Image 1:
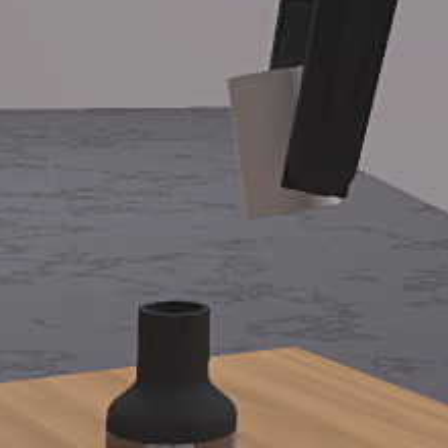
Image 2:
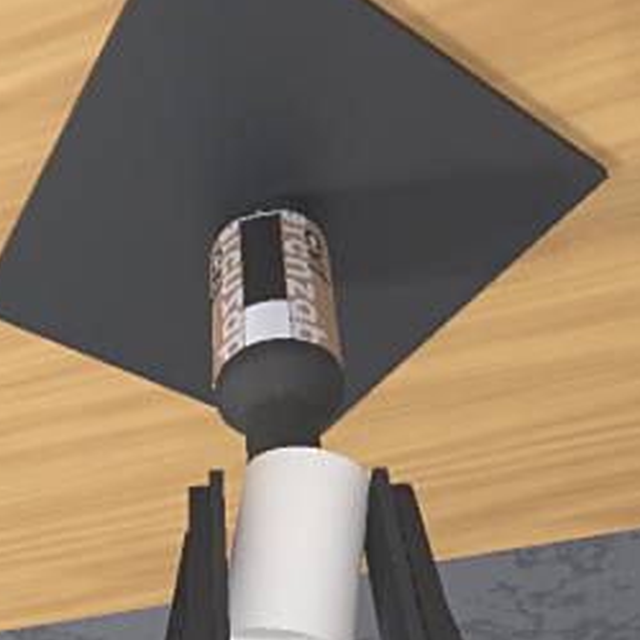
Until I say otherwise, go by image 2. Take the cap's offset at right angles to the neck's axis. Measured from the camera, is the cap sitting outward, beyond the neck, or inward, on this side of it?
Inward

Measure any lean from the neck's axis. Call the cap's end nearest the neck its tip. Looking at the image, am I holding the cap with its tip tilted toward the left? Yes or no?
No

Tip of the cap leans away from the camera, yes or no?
No

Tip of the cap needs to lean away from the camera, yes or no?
Yes

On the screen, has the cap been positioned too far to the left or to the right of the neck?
It has been positioned too far to the right.

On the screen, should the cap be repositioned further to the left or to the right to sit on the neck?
It should be repositioned further to the left.
